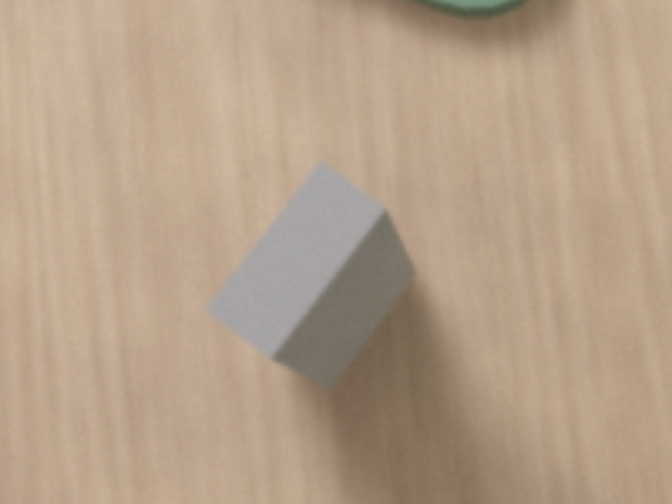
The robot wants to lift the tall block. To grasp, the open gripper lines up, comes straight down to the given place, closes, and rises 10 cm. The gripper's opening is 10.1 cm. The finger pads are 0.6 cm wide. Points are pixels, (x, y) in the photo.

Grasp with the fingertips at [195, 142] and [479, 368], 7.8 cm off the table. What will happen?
It's held firmly, and lifts cleanly.
